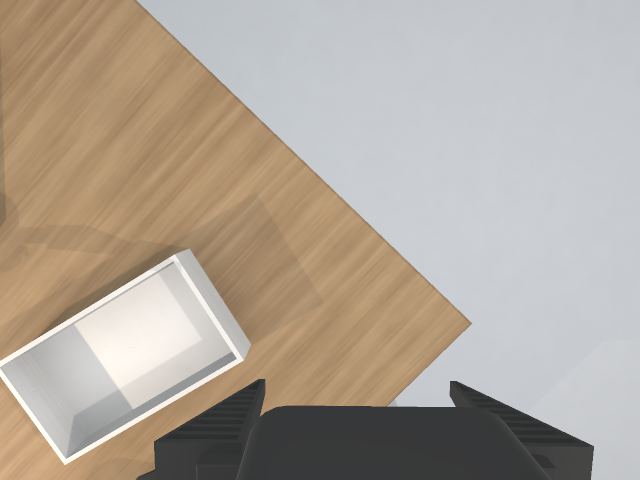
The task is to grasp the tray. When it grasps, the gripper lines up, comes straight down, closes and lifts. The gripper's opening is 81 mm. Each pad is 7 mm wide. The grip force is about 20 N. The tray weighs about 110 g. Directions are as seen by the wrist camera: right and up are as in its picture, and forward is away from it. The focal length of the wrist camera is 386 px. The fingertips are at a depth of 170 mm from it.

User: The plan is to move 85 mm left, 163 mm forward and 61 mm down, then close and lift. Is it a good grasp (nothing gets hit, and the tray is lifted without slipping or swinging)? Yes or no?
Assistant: No

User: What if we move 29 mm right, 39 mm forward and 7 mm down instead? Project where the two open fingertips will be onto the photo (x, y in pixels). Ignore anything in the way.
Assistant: [329, 371] and [478, 373]

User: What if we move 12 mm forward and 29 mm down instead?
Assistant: [269, 438] and [440, 440]
